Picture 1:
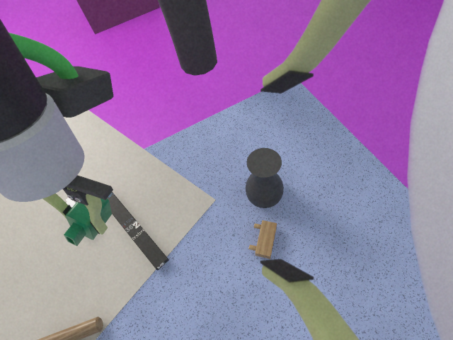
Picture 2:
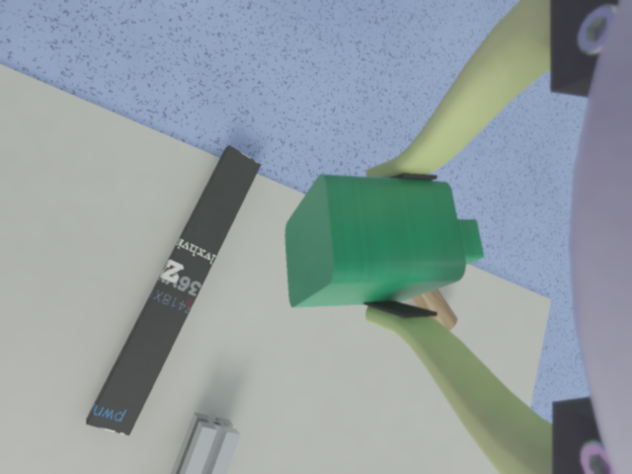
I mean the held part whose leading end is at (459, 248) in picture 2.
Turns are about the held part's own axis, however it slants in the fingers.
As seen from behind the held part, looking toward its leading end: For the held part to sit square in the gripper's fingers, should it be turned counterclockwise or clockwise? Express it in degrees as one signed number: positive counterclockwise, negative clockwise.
-17
